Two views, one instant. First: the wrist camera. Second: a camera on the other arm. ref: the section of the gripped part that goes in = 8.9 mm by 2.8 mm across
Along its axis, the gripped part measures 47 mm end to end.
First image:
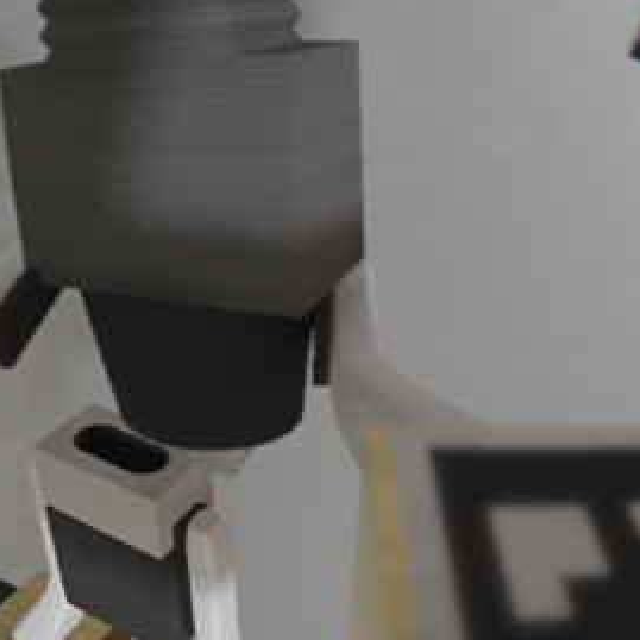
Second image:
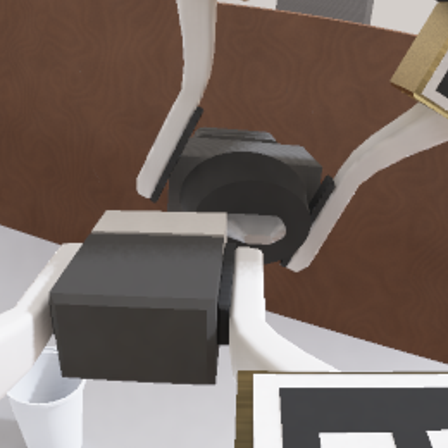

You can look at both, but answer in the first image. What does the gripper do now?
Tilt the gripped part's rear end 4 degrees right and 5 degrees closer to the camera, pivoting on its tip. Twist it 4 degrees clockwise, as seen from its rear end. Shift the gripped part 9 mm left and 8 mm farther from the camera. Then slide it straight in.
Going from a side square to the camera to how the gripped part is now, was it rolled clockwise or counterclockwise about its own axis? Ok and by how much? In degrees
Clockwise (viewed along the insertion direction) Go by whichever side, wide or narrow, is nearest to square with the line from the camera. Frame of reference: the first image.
33 degrees clockwise
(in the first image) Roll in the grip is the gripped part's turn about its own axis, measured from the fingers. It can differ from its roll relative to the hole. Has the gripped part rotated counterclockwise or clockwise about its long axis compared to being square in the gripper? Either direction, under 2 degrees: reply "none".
Clockwise
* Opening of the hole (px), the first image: (120, 448)
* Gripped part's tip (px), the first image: (217, 470)
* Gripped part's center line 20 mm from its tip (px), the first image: (191, 261)
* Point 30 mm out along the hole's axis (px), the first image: (97, 153)
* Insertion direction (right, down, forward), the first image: [-0.07, 0.90, 0.42]
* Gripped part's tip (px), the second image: (258, 239)
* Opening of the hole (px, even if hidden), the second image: (166, 246)
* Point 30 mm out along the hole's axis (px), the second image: (190, 182)
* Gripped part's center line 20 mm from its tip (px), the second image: (243, 197)
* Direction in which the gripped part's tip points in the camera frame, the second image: [0.15, 0.38, -0.91]
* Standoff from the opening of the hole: 3 mm
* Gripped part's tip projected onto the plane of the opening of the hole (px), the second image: (258, 246)
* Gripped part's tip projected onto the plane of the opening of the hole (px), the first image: (218, 491)
